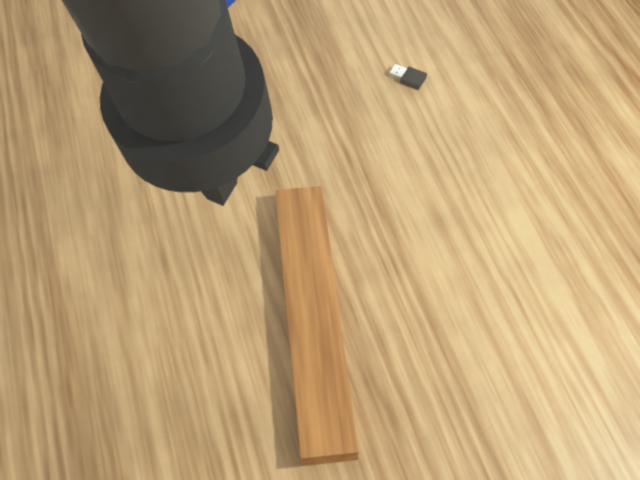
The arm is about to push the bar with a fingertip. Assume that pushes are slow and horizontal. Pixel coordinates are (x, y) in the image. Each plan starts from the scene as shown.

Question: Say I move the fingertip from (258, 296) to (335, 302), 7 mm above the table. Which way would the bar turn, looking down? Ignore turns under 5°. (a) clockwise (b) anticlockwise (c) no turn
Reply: a

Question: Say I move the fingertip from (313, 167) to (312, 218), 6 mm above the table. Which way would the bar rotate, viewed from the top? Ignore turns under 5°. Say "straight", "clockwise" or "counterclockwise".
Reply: straight

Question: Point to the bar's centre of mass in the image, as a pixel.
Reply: (312, 312)
